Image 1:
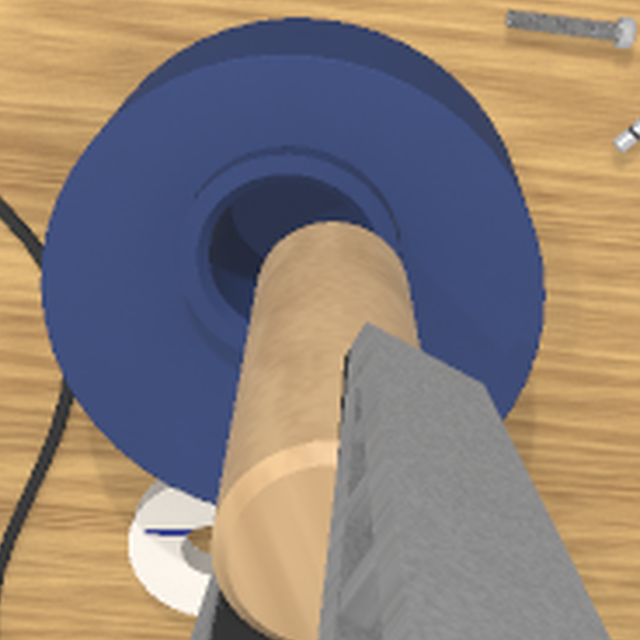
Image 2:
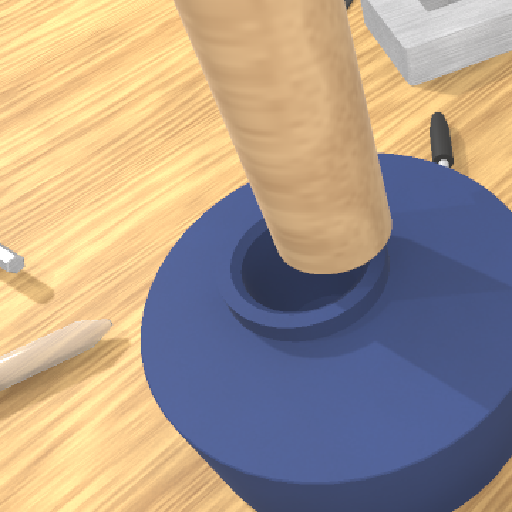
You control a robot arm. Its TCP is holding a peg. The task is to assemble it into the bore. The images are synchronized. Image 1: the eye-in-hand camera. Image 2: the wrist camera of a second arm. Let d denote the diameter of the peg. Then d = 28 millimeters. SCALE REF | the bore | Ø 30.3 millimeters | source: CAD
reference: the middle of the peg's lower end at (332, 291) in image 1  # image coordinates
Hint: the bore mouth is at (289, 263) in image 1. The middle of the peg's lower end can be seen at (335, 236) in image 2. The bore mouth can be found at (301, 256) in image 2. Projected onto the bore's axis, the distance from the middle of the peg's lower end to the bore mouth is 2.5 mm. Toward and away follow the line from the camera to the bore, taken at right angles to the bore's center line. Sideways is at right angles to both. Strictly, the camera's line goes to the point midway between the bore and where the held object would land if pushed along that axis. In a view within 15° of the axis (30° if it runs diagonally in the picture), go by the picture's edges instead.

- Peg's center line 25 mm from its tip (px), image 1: (333, 339)
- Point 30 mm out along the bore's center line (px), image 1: (276, 327)
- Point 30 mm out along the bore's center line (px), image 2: (265, 163)
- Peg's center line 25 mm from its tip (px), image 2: (309, 152)
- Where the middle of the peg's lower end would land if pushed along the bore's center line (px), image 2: (337, 243)
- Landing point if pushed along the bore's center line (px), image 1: (333, 286)
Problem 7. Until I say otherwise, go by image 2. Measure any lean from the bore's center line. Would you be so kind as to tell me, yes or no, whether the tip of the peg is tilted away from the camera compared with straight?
No
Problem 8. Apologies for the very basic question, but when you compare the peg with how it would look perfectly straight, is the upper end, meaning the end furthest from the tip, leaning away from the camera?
Yes
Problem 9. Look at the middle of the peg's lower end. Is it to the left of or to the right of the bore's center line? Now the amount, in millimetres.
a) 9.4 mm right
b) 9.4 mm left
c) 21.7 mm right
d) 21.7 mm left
a
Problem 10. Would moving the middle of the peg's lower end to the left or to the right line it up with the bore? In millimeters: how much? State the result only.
9.4 mm left
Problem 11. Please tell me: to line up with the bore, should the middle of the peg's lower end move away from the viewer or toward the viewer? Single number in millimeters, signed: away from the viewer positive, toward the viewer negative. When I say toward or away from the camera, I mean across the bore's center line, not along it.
-0.3
